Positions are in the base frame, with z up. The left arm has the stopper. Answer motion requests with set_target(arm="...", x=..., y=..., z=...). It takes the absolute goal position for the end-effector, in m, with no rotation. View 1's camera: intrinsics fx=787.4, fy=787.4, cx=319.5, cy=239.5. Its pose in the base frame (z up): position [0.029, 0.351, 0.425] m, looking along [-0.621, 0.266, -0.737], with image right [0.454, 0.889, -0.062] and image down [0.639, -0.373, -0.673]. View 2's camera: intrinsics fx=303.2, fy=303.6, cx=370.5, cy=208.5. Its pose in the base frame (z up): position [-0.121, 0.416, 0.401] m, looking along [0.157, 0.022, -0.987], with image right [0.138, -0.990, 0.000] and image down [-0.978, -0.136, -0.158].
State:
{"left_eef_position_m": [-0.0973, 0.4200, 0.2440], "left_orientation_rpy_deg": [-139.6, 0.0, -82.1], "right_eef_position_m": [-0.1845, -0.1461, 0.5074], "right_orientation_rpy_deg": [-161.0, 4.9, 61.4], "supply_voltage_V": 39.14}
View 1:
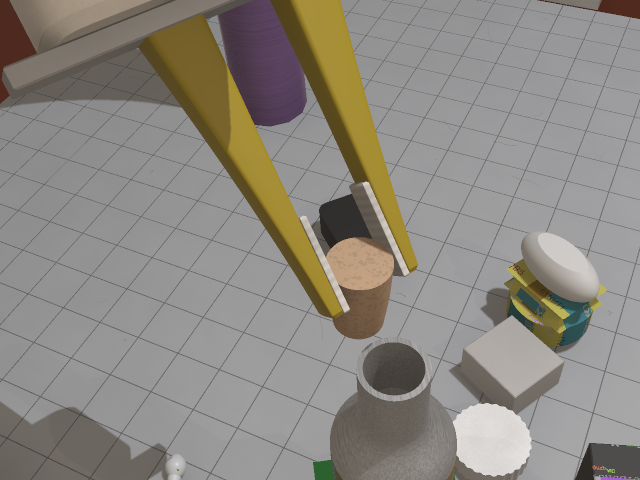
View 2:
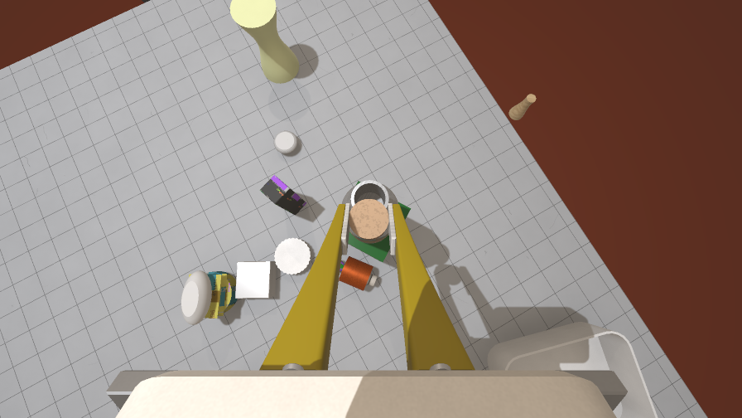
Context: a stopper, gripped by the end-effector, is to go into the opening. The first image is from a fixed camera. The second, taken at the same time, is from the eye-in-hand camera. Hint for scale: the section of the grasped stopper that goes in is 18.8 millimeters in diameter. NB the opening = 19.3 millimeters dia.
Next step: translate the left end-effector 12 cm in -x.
set_target(arm="left", x=-0.2173, y=0.4200, z=0.2440)
